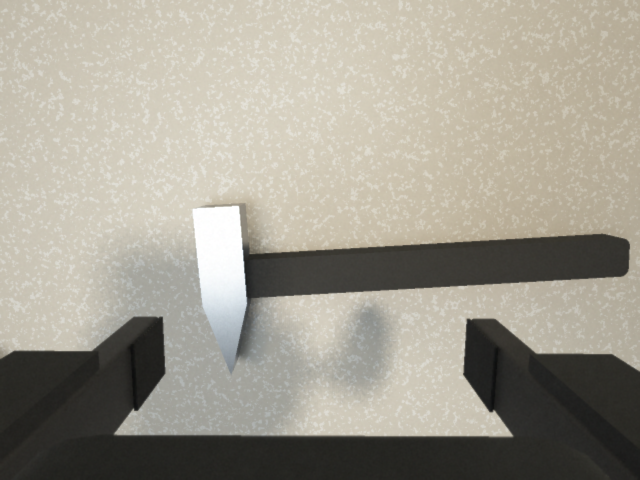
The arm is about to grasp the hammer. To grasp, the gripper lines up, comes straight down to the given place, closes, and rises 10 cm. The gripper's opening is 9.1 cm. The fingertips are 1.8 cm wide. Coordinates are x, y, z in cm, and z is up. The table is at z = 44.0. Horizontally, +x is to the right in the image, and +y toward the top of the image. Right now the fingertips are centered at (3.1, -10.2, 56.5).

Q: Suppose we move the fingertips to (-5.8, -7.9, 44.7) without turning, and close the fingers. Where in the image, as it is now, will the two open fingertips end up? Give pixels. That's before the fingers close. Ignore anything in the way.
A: (69, 221) and (236, 223)

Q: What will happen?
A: A finger hits the hammer on the way in.

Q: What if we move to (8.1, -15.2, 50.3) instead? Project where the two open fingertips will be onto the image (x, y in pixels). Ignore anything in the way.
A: (326, 397) and (526, 398)

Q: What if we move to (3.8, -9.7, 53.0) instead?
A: (213, 297) and (455, 298)

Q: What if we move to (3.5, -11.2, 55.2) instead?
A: (190, 358) and (462, 360)

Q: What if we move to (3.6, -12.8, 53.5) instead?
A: (206, 379) and (448, 381)
